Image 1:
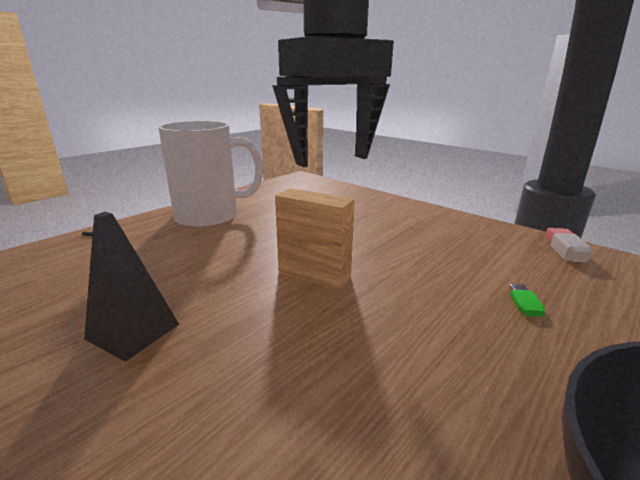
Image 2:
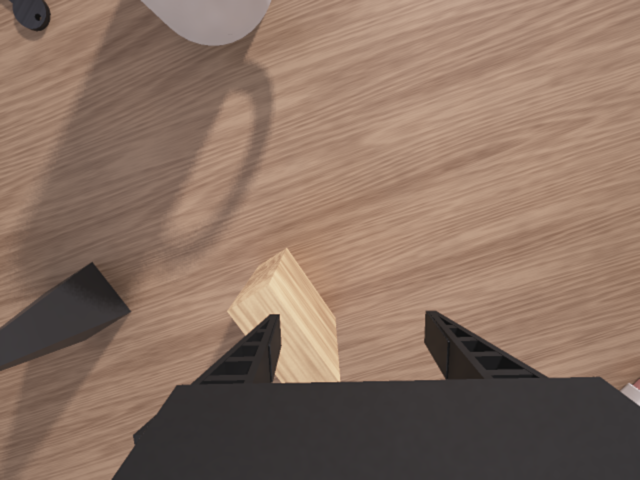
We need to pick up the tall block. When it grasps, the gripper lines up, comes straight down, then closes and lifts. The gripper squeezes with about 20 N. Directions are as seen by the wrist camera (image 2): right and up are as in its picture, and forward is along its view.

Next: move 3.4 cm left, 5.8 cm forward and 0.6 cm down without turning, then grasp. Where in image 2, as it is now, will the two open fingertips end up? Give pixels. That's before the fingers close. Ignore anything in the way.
(235, 312) and (334, 309)

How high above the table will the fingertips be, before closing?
4.2 cm

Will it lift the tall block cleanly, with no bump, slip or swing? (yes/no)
yes

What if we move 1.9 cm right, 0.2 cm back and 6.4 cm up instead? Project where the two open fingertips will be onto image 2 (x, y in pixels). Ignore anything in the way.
(327, 173) and (474, 169)

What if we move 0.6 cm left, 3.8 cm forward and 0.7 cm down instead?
(278, 322) and (389, 320)

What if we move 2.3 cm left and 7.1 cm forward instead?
(258, 298) and (351, 296)

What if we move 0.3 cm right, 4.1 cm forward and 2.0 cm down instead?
(294, 345) and (404, 343)
